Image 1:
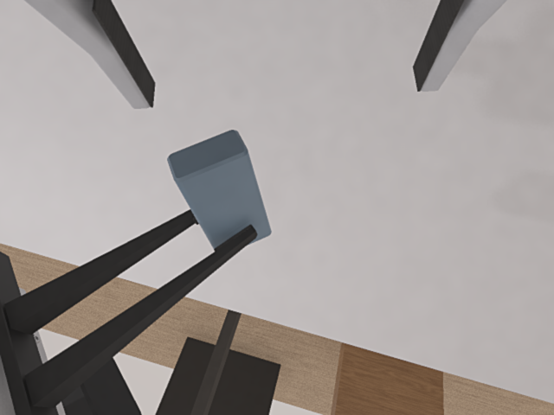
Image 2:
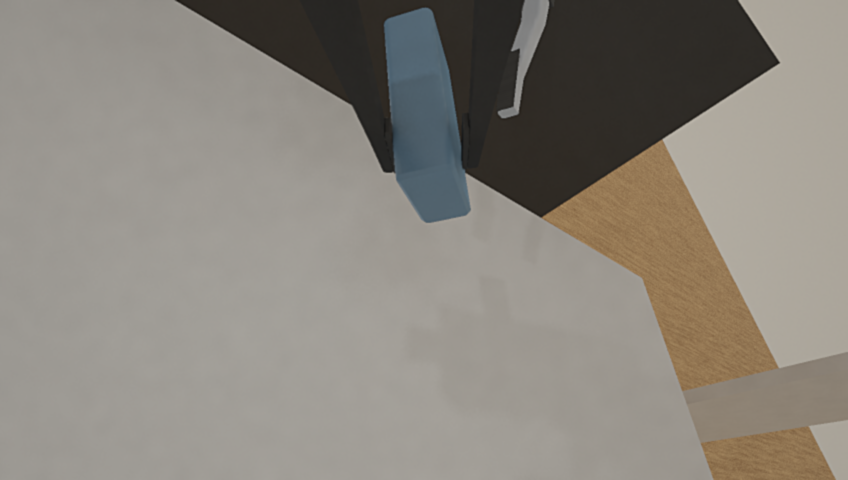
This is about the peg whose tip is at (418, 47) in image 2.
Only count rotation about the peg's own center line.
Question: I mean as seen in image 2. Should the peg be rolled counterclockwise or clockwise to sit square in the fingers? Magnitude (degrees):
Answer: 11° clockwise
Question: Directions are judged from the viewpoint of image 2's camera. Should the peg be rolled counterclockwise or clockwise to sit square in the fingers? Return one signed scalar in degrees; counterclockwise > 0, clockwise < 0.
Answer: -11
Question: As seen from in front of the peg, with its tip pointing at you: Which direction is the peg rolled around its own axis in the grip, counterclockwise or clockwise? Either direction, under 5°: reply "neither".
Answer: Clockwise
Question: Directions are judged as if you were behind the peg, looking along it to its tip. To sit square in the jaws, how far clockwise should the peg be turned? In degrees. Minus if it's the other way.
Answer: 11
